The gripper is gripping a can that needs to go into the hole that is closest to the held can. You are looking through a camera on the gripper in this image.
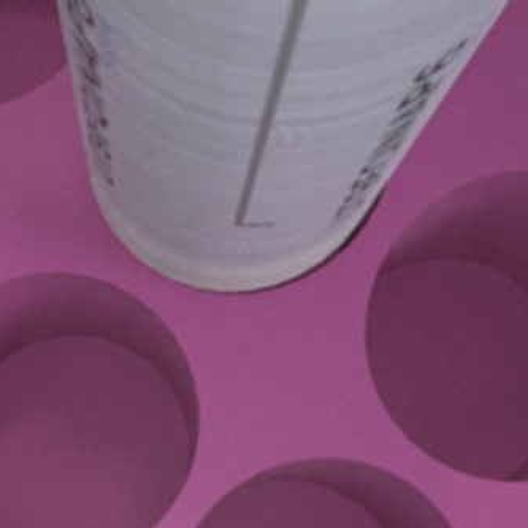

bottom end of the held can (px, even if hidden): (234, 140)
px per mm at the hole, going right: 5.0
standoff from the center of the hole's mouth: 1.4 mm
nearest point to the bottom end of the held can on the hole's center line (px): (241, 135)
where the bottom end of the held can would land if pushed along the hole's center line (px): (233, 144)
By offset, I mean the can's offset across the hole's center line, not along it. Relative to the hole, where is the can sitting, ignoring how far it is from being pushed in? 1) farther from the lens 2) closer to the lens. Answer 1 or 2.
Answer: 2
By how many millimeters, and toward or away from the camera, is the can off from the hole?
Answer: 1.1 mm toward the camera.
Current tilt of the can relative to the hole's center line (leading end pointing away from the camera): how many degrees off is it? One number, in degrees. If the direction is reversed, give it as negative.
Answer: 2.6
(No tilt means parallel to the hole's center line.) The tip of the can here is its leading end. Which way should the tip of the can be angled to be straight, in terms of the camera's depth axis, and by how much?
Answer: Toward the camera, 2.6°
